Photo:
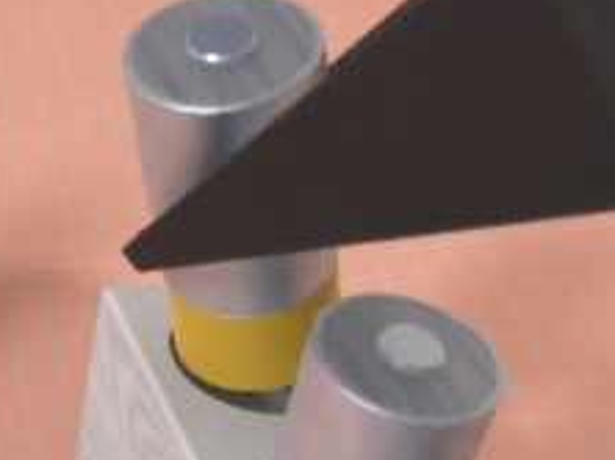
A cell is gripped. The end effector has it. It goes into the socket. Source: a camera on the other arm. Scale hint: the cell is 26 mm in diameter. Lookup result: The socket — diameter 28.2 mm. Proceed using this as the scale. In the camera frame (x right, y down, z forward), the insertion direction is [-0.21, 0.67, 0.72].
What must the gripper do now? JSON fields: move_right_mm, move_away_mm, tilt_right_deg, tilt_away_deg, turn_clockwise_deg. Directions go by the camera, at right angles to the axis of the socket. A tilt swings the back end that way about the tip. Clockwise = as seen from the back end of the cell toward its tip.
{"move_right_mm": 0.7, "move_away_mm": -0.4, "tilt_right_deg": 16, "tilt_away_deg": 10, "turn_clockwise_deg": 0}
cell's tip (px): (258, 331)
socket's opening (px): (257, 354)
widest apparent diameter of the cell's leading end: 167 px
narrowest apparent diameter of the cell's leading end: 118 px
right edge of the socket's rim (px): (343, 377)
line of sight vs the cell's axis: 46°
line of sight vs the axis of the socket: 53°
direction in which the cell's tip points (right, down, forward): [0.08, 0.58, 0.81]
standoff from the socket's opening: 4.0 mm
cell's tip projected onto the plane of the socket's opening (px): (253, 351)
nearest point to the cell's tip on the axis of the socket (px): (262, 334)
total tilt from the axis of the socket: 19°
